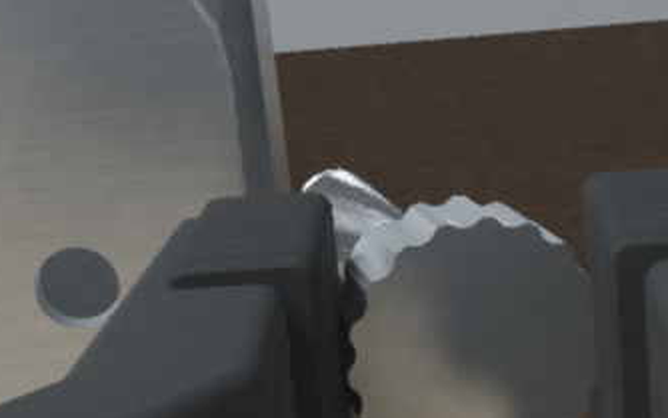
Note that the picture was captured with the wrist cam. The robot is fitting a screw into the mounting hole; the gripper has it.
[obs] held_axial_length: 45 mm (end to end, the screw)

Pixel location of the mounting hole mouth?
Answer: [77, 288]
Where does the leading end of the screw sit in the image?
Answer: [334, 207]
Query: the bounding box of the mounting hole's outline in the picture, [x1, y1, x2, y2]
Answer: [34, 247, 119, 328]
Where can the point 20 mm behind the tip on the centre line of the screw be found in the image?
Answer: [387, 259]
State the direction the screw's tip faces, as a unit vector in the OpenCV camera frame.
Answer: [-0.24, -0.14, 0.96]
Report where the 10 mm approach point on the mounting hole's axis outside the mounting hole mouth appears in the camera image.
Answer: [61, 321]
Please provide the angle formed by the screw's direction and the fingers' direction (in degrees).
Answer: 16.9
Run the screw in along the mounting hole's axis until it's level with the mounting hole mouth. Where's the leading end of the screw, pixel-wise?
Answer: [333, 199]
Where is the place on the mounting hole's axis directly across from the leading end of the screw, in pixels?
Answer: [72, 297]
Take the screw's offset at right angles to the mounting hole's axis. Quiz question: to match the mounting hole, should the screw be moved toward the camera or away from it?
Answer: Away from it
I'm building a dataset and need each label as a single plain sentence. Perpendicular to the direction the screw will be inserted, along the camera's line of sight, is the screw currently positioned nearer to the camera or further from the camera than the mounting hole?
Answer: It is positioned nearer to the camera.
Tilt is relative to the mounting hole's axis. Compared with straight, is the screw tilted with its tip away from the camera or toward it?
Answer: It's tilted with its tip away from the camera.
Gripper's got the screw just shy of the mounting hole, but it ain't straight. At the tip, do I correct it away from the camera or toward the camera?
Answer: Toward
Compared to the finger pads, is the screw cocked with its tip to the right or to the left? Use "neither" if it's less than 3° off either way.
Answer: left
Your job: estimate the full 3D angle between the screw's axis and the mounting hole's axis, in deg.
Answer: 12.2
